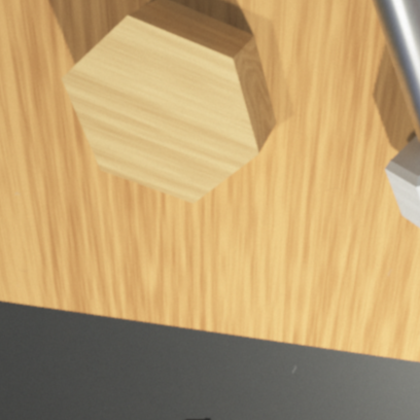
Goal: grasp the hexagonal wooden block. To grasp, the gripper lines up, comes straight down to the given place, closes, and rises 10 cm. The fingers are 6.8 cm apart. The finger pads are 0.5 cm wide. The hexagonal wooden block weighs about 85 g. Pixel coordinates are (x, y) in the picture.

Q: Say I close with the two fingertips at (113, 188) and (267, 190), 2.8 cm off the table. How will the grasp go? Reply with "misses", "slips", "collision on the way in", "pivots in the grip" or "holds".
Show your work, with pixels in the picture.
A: Way in: clear.
The fingers overlap it by 0.7 cm from their tips.
They meet a corner or a slope.
That's too steep for friction to hold.
Answer: slips
